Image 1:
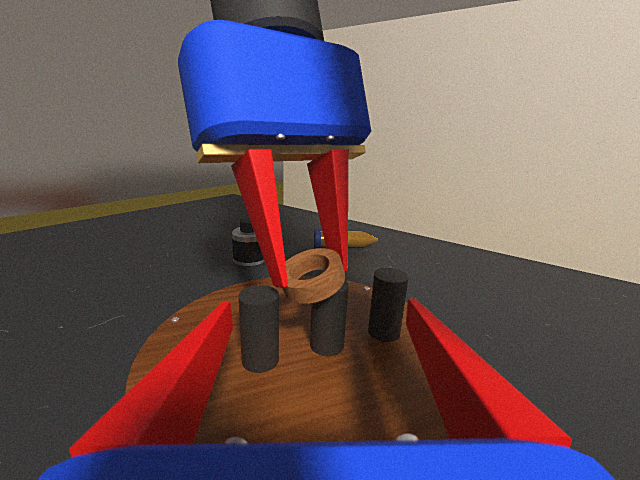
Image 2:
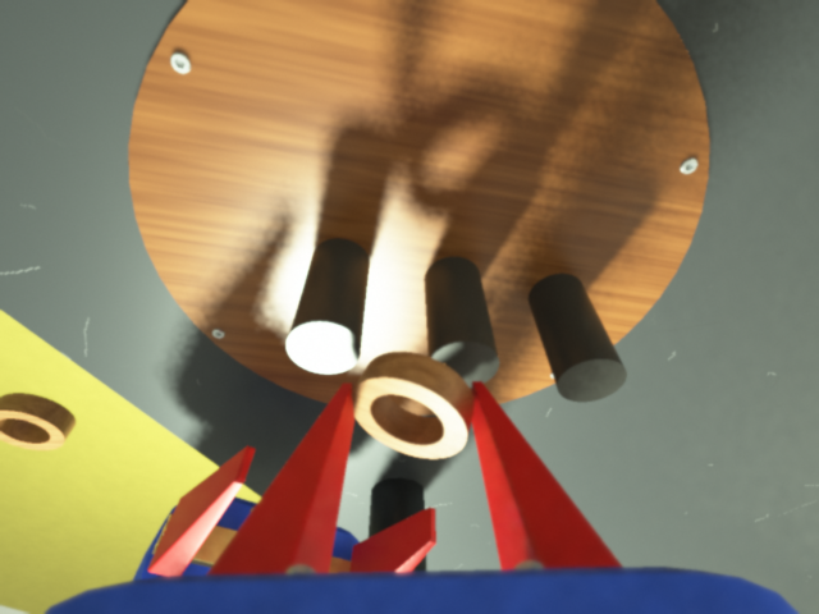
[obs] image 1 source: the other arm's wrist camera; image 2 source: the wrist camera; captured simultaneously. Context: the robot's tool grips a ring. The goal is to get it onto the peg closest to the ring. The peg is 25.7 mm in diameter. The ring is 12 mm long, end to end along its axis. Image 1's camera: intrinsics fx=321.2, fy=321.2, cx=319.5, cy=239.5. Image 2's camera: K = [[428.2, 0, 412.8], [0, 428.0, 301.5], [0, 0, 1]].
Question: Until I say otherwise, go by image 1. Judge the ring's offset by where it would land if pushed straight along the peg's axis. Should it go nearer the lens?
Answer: No

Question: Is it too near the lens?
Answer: Yes

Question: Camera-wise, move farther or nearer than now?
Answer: Farther

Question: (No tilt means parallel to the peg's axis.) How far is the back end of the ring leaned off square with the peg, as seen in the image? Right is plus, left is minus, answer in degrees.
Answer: -16.5°

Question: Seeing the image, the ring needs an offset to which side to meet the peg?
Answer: The right

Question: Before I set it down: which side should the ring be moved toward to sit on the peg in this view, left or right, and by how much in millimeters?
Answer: Right, 11 millimeters

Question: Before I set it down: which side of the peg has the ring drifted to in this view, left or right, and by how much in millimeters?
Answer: Left, 11 millimeters

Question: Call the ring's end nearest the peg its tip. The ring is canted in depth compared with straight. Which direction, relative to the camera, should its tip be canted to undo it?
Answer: Toward the camera

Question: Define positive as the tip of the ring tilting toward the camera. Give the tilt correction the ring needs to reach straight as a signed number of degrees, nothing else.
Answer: 10.9

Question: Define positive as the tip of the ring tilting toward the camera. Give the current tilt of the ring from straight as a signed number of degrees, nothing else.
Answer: -10.9
